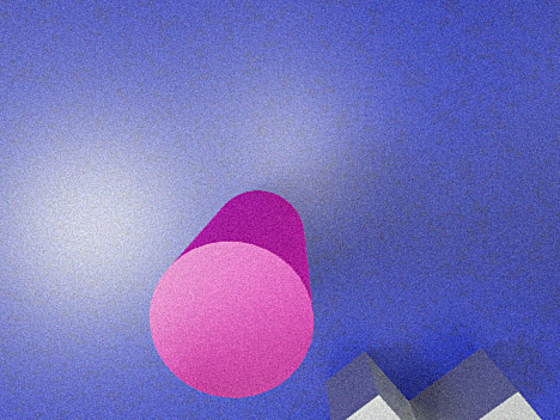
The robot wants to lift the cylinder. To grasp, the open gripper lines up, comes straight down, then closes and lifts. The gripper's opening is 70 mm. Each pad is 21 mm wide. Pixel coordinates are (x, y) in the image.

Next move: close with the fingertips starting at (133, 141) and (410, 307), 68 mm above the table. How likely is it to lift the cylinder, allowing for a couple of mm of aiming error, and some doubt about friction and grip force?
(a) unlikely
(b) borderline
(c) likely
b
